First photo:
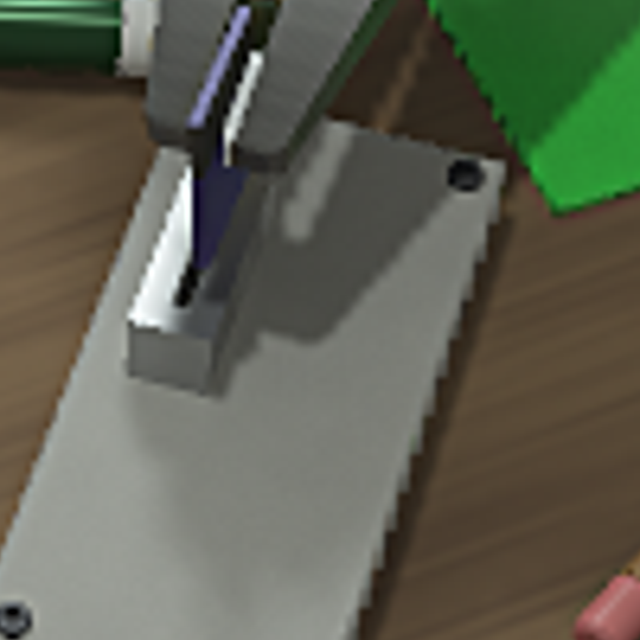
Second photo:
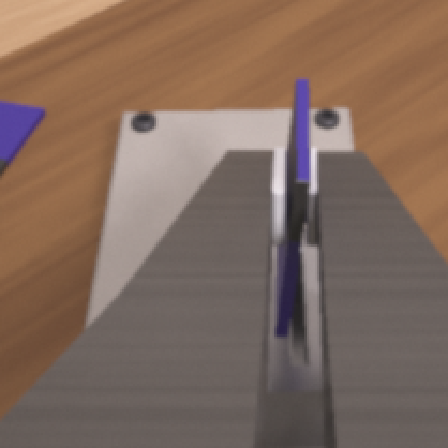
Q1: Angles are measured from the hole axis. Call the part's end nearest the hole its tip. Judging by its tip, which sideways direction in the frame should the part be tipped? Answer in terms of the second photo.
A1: Right
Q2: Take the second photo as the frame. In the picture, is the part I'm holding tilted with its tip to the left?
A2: Yes
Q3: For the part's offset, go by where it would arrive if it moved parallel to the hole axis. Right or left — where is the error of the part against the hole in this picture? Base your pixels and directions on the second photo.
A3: Left
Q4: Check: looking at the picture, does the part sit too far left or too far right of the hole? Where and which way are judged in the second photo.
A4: Too far left
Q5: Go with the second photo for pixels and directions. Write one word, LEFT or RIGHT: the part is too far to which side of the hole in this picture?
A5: LEFT
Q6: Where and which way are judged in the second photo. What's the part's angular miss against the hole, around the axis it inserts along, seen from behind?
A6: 1.8 degrees clockwise
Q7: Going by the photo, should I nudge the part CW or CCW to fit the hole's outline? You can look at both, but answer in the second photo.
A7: Nudge it 1.8° CCW.
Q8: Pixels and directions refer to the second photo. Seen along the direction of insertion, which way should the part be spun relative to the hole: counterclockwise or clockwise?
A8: It should be spun counterclockwise.
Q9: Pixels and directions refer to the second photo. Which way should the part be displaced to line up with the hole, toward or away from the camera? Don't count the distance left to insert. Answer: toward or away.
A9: away
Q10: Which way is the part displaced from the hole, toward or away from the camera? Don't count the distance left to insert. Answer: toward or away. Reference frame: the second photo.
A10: toward
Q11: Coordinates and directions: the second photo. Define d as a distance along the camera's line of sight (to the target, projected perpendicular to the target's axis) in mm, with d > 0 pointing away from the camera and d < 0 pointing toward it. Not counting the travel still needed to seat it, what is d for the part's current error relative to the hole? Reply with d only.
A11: -1.5
